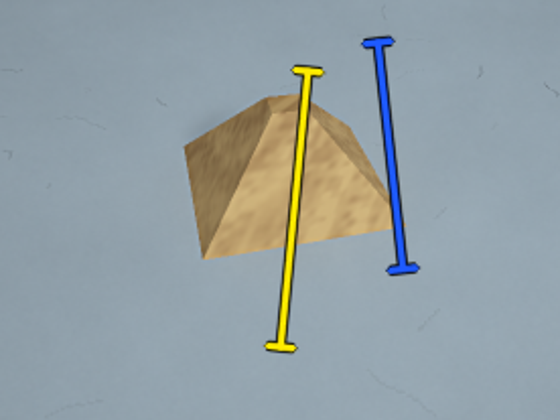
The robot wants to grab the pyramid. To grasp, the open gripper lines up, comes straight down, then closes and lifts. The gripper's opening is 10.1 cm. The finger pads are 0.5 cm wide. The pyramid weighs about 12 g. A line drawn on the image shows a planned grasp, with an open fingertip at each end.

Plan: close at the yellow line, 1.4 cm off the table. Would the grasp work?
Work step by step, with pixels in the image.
Open fingertips: [307, 71] and [280, 347]
Way in: clear.
The fingers overlap it by 0.9 cm from their tips.
They meet a corner or a slope.
That's too steep for friction to hold.
Answer: No
